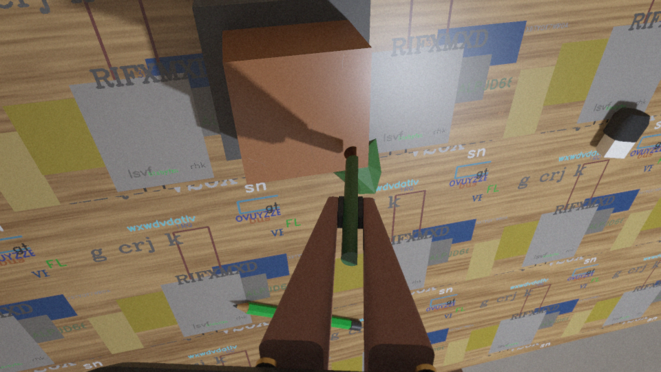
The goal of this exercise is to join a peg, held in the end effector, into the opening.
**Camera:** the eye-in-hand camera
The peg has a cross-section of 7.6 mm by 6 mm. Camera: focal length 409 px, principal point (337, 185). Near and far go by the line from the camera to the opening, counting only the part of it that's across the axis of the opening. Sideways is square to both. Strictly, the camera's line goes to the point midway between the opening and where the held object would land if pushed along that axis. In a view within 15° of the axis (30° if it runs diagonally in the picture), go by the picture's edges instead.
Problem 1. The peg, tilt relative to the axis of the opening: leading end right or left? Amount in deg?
Right, 15 degrees

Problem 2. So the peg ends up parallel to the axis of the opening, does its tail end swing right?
Yes

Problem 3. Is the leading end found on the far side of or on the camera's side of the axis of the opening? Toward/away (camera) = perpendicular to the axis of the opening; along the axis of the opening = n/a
Camera's side

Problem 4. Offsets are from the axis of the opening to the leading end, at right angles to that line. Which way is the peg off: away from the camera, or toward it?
toward
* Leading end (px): (353, 161)
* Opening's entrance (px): (351, 153)
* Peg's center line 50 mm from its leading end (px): (351, 237)
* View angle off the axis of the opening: 36 degrees
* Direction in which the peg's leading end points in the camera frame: [0.04, -0.62, 0.78]

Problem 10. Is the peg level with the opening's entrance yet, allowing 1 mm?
No
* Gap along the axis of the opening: 9.1 mm
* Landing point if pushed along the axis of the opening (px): (348, 151)
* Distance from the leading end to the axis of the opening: 1.9 mm
